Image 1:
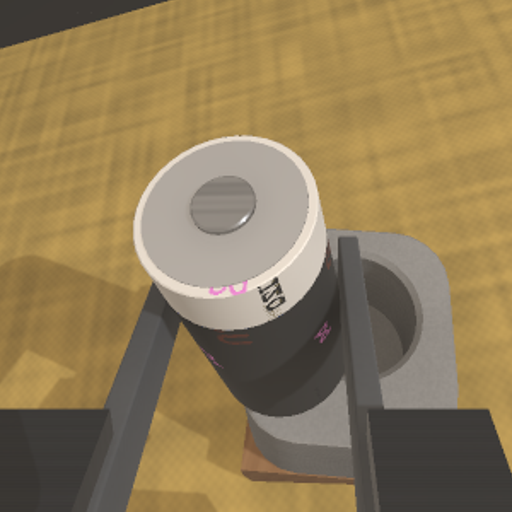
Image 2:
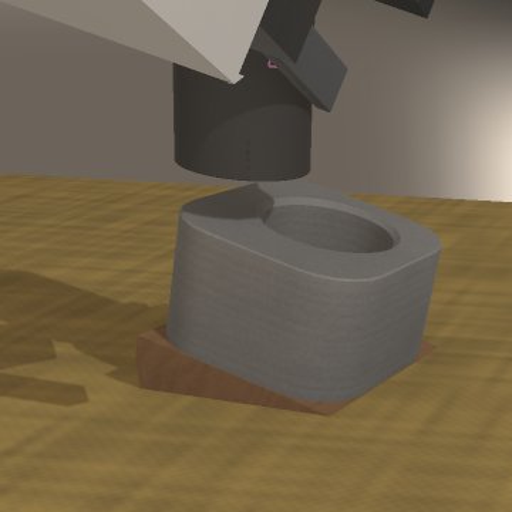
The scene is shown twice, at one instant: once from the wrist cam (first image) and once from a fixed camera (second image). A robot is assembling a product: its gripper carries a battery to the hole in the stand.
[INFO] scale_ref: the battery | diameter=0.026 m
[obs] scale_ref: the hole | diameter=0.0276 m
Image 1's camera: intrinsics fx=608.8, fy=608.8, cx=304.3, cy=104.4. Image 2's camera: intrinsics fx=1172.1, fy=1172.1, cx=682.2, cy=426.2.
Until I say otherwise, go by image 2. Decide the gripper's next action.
Swing the battery's rear end 7 deg right and 4 deg closer to the camera, pivoting on its leading end. Shift the battery 18.6 mm right and 3.5 mm farther from the camera. Then push it straight in.
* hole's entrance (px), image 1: [354, 311]
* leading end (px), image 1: [284, 346]
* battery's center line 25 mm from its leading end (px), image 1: [259, 289]
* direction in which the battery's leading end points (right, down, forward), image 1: [0.14, 0.67, 0.73]
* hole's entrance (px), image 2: [330, 224]
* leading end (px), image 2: [243, 166]
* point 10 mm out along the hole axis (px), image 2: [337, 180]
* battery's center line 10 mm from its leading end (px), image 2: [243, 116]
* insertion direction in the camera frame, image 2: [-0.29, 0.86, 0.43]
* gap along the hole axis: 10.1 mm
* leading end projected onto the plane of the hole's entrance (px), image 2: [237, 212]
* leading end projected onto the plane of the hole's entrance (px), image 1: [285, 364]

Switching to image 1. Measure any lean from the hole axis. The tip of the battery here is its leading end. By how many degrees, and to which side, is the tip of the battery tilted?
8° to the right
